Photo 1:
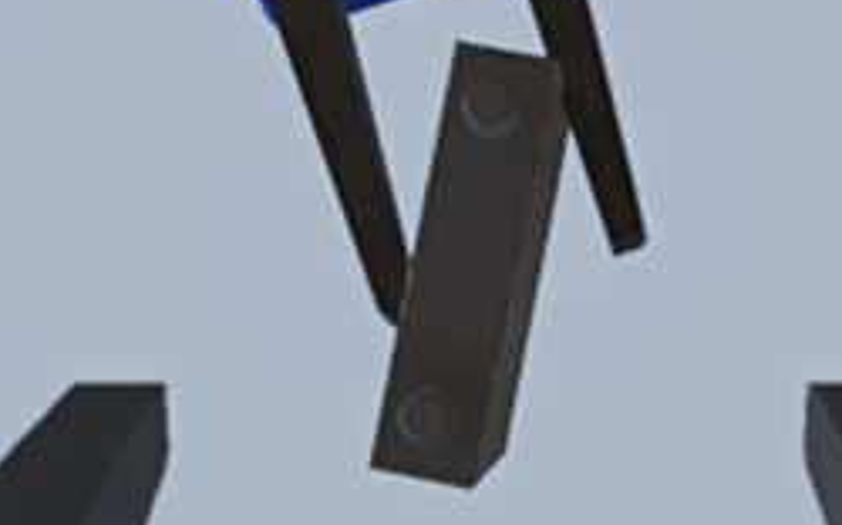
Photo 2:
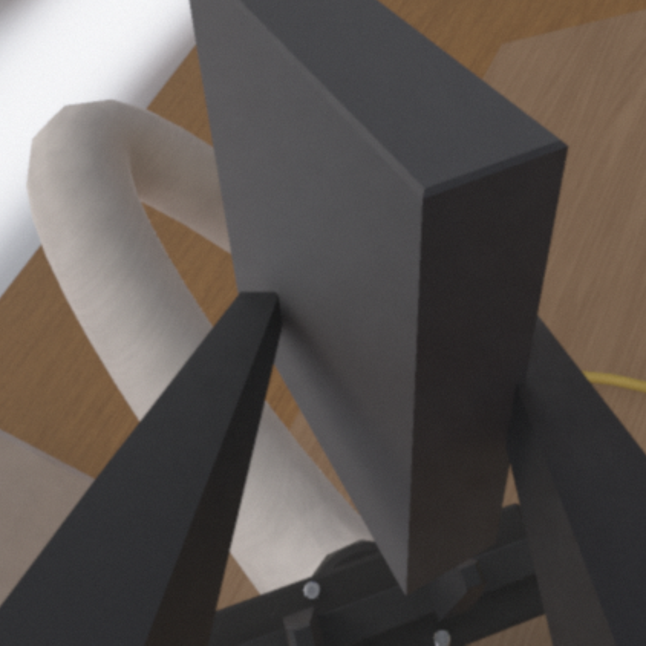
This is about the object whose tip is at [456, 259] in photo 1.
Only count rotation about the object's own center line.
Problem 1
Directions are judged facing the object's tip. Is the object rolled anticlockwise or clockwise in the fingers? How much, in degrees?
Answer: Clockwise, 29°
